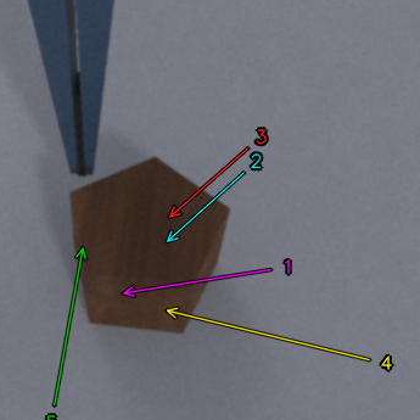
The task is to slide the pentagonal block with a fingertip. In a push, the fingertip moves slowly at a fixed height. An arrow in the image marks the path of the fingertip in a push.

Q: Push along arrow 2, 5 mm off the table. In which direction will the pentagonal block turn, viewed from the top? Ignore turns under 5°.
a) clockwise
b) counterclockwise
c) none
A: c
